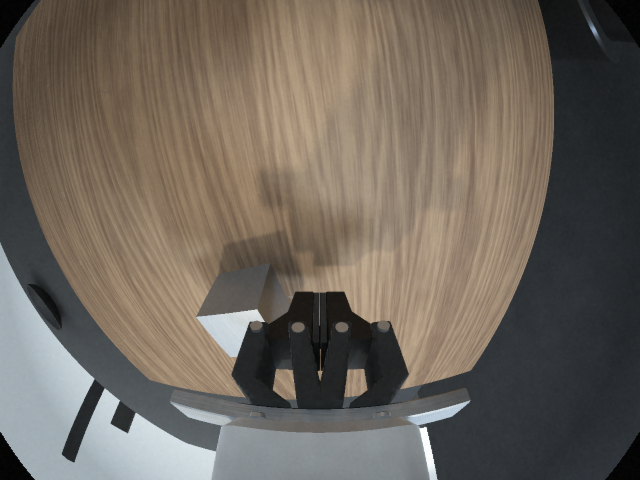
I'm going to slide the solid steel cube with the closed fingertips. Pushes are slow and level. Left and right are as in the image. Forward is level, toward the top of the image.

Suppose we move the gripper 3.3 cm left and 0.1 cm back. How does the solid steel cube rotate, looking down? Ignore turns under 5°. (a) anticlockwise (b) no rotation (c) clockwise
a

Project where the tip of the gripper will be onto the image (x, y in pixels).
(249, 308)

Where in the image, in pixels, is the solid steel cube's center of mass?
(248, 312)
